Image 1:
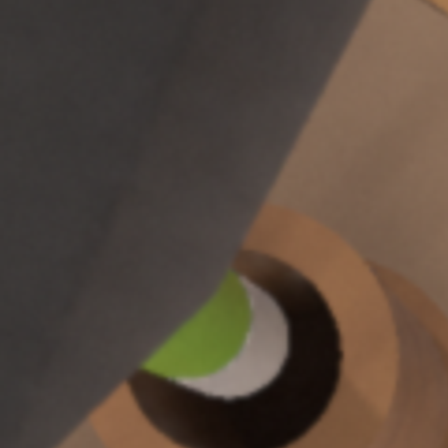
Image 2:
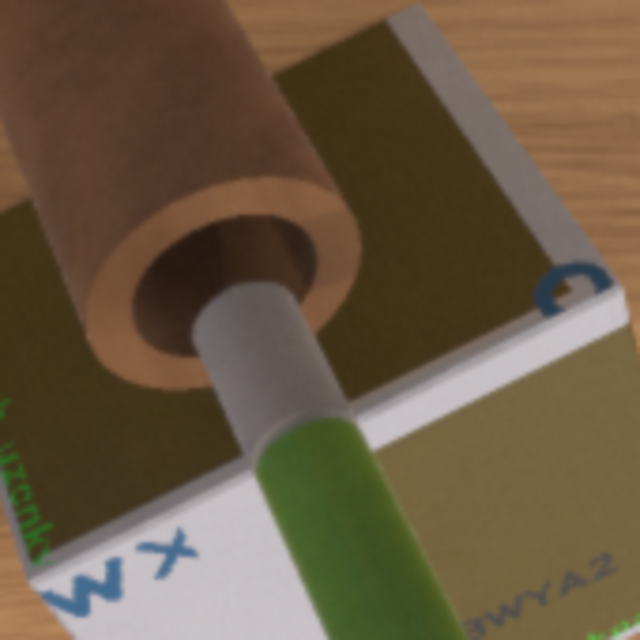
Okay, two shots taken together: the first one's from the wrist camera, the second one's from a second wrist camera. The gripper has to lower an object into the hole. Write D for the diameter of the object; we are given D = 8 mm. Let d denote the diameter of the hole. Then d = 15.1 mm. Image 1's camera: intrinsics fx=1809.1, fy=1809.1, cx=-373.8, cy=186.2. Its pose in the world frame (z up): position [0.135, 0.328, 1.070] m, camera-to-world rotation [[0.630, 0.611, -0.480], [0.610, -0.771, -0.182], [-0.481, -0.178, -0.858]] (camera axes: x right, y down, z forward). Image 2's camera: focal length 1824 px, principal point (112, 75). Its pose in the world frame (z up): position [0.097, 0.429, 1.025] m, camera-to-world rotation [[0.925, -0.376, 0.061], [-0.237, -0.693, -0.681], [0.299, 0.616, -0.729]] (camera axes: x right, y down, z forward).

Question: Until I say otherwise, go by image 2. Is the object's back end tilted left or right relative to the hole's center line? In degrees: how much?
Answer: 0°
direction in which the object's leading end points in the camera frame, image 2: [-0.29, -0.62, 0.73]
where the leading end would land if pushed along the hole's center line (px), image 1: (239, 344)
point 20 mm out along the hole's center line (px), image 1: (166, 321)
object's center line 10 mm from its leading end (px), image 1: (198, 323)
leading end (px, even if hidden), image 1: (229, 340)
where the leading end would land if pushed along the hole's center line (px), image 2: (224, 280)
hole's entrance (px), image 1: (229, 353)
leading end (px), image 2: (239, 311)
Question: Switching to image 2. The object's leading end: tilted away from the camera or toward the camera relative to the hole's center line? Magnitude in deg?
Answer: 0°
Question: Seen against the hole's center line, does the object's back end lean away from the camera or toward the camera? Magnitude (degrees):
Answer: 0°
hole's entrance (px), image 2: (225, 287)
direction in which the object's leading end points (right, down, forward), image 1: [0.49, 0.18, 0.85]
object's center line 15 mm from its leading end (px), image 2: (315, 468)
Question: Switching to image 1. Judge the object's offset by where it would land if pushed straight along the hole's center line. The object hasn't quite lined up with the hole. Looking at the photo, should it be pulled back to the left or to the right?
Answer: It should be pulled back to the left.
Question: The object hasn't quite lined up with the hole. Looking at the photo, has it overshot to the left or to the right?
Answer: It has overshot to the right.
